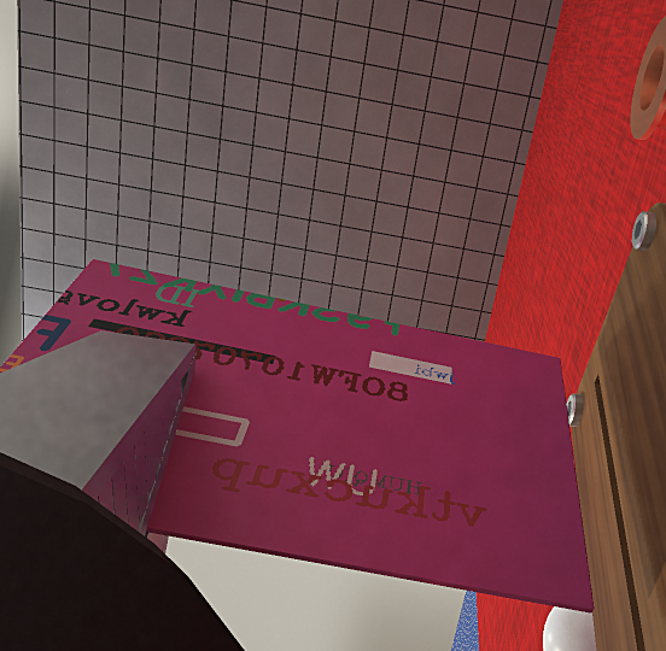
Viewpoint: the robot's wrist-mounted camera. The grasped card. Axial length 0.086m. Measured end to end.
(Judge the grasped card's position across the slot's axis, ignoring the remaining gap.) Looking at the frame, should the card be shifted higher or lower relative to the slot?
Lower
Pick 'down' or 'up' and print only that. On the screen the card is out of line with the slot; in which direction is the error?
up
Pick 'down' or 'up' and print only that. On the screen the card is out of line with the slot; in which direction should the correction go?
down
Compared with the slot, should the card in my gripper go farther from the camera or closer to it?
It should go closer to the camera.
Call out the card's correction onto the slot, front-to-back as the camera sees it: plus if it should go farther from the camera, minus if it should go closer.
-3.6 mm
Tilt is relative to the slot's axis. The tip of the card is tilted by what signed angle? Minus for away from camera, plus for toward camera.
-1.6°
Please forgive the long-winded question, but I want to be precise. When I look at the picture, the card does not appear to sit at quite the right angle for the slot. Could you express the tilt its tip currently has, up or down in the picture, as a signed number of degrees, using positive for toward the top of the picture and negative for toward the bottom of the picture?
-1.6°
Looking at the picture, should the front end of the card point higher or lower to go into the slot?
higher
